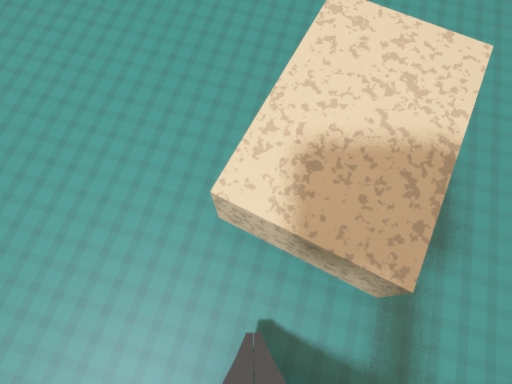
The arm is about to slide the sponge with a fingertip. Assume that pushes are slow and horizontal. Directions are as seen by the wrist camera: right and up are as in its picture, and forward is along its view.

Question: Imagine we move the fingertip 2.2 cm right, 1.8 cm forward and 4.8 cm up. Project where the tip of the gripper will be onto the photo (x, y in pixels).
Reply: (310, 199)

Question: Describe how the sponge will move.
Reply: It slides along with almost no turn.
